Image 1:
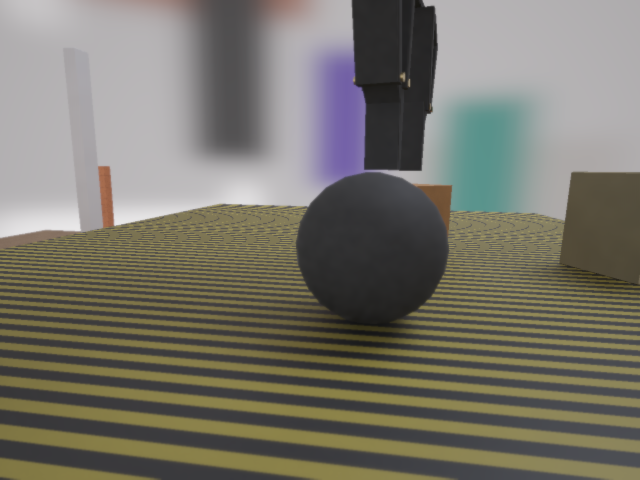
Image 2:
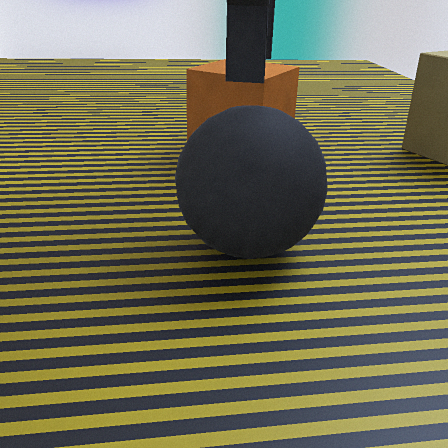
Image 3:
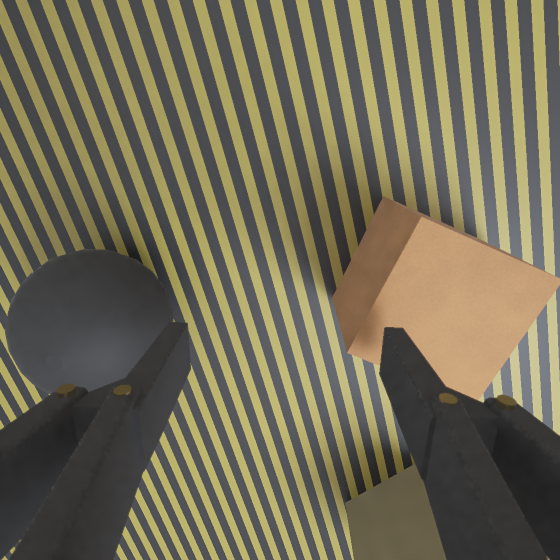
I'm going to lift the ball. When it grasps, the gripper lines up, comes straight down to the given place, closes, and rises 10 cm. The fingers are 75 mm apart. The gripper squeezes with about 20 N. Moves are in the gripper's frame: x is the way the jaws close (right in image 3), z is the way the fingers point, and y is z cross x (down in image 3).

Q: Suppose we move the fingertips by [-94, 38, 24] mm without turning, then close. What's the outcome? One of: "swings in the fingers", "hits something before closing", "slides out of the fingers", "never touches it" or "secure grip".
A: slides out of the fingers
